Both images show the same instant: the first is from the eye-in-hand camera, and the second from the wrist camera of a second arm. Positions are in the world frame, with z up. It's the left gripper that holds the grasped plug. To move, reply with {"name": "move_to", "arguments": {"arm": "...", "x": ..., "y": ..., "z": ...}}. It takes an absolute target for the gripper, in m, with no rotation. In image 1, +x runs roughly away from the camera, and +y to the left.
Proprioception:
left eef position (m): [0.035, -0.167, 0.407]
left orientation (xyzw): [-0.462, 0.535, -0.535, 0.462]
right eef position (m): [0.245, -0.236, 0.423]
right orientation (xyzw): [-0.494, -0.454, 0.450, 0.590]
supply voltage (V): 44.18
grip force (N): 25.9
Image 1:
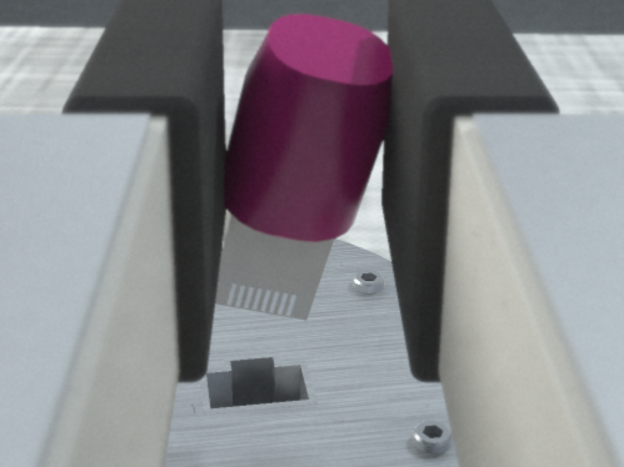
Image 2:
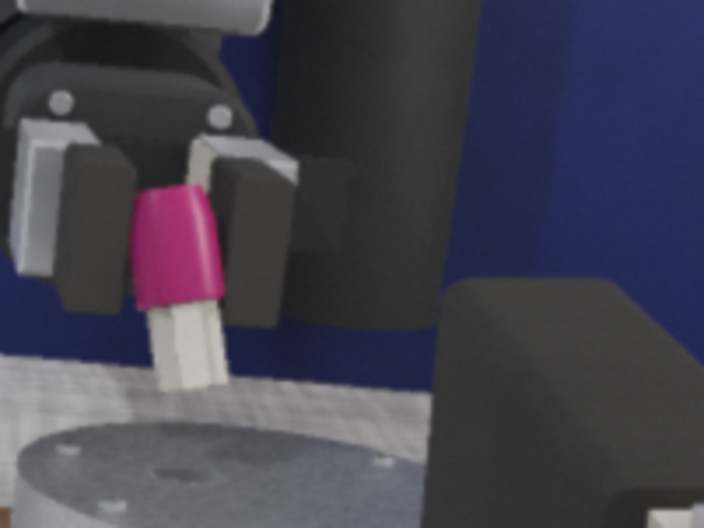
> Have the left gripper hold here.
{"name": "move_to", "arguments": {"arm": "left", "x": 0.035, "y": -0.167, "z": 0.407}}
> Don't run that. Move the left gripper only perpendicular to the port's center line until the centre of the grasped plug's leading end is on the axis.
{"name": "move_to", "arguments": {"arm": "left", "x": 0.037, "y": -0.167, "z": 0.407}}
